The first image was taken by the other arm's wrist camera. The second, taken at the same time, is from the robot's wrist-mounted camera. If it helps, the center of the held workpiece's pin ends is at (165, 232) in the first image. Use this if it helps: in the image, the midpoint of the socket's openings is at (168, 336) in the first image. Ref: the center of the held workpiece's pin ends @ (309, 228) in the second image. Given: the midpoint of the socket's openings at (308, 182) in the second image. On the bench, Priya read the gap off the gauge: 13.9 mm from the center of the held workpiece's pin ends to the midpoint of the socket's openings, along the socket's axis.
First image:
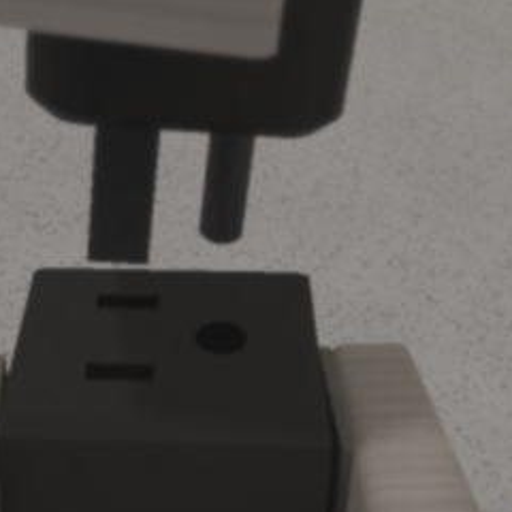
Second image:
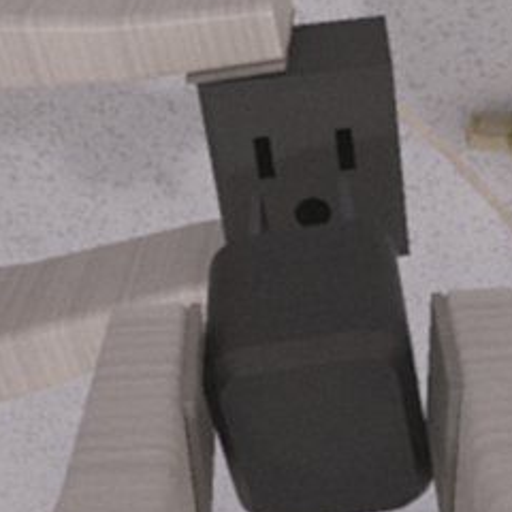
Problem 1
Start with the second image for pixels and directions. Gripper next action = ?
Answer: Swing the held workpiece's rear end 2 deg left and 5 deg to the near side, pivoting on its tip. Turn it 4 deg clockwise, as seen from its rear end. Then guide it straight in.
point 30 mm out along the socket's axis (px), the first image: (166, 98)
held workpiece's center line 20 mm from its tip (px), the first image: (182, 60)
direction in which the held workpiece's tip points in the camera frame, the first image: [-0.07, 0.89, 0.46]
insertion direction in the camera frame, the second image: [-0.01, -0.46, 0.89]
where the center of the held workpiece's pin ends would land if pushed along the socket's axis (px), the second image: (310, 180)
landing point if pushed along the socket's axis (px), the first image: (166, 334)
